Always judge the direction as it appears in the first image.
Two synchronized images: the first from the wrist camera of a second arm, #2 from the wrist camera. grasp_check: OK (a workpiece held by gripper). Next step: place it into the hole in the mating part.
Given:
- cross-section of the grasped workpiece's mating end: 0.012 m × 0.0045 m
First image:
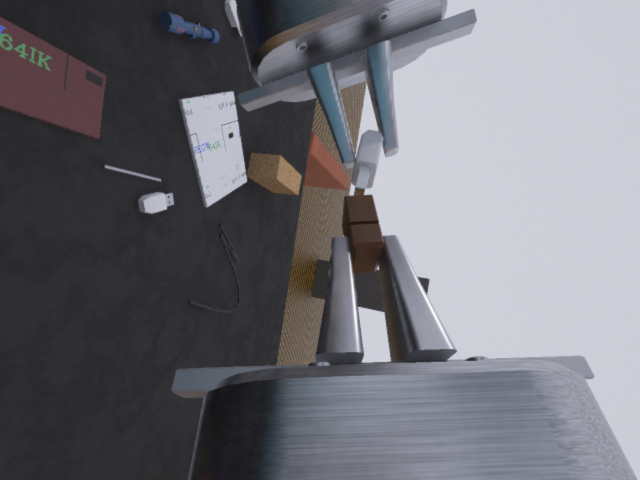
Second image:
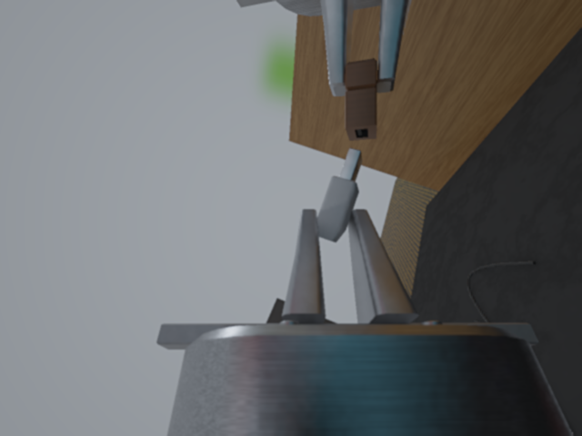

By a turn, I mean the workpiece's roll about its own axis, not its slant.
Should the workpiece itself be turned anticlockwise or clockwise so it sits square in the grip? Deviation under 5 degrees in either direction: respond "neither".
Anticlockwise
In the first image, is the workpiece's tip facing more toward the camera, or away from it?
Toward
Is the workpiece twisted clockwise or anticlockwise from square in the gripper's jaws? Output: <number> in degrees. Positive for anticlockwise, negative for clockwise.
-18
